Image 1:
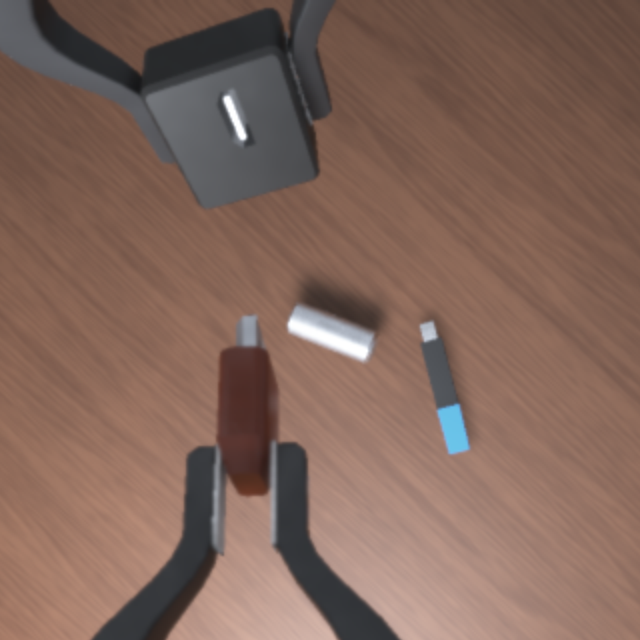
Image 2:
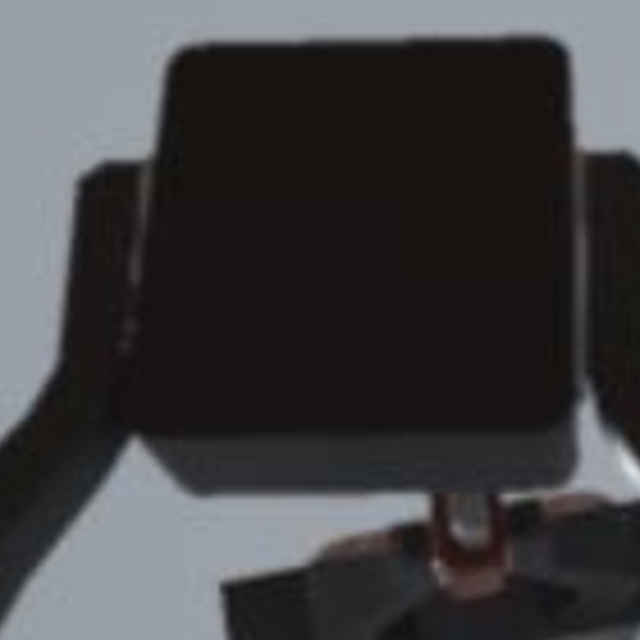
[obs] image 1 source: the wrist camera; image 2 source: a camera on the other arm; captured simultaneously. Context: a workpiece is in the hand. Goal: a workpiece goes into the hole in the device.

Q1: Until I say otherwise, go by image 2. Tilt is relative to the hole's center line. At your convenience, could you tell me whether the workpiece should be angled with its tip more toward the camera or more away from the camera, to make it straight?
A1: Away
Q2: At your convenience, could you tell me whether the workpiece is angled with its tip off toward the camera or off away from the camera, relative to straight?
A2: Toward
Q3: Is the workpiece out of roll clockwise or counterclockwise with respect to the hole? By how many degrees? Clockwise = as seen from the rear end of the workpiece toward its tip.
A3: 11 deg clockwise
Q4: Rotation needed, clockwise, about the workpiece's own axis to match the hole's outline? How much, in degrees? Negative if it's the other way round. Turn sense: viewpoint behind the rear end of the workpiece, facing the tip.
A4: -11
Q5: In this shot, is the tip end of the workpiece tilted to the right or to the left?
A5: It's tilted to the right.
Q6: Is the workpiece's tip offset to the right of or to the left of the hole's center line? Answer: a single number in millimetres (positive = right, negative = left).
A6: 2.3
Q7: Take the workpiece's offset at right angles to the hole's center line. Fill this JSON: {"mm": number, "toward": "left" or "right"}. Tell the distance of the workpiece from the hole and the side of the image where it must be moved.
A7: {"mm": 2.3, "toward": "left"}
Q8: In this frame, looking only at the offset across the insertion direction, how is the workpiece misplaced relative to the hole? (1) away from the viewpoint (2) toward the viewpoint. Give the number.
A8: 1
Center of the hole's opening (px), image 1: [235, 120]
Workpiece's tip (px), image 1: [251, 334]
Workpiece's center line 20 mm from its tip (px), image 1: [250, 419]
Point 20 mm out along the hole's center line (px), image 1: [236, 177]
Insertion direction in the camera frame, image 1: [-0.07, -0.90, 0.44]
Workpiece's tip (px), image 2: [462, 479]
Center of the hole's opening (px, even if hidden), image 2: [401, 356]
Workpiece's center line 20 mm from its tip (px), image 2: [466, 513]
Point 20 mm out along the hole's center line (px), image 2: [426, 432]
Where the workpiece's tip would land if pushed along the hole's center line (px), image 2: [403, 279]
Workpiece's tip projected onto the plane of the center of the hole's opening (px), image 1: [246, 148]
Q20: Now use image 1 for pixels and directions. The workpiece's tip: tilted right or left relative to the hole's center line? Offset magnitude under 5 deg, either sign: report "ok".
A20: ok
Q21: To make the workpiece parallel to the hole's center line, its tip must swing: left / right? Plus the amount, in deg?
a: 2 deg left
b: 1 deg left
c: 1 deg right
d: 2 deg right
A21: a
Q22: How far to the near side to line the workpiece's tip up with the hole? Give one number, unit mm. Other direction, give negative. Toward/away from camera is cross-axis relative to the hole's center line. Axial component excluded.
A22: 7.2
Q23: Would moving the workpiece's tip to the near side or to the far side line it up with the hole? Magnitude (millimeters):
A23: 7.2 mm to the near side
